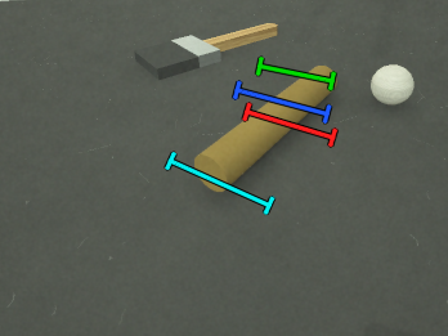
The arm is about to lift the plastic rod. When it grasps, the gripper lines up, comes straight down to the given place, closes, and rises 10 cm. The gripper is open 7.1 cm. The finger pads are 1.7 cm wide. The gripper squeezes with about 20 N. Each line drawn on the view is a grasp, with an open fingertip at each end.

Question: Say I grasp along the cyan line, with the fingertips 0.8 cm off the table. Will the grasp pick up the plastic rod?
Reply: Yes.
